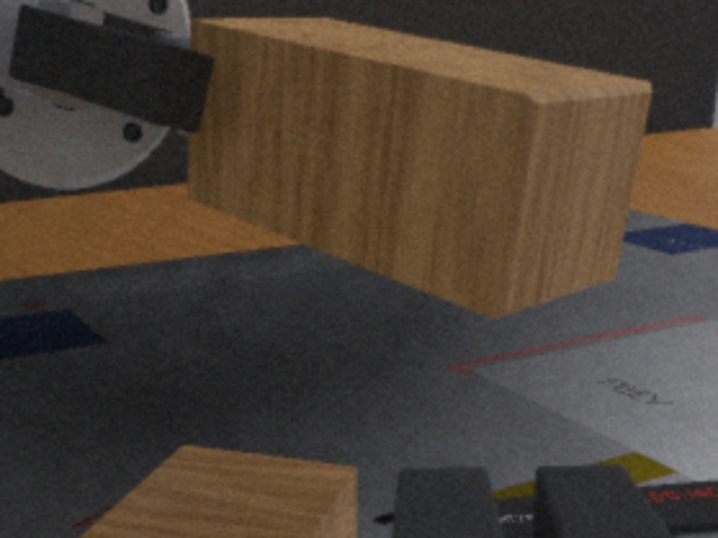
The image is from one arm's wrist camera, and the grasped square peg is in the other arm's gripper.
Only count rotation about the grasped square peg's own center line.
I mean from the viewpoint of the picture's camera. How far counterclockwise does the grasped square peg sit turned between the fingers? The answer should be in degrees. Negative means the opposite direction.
14

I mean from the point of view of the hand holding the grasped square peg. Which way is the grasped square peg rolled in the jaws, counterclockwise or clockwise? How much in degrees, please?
Clockwise, 14°
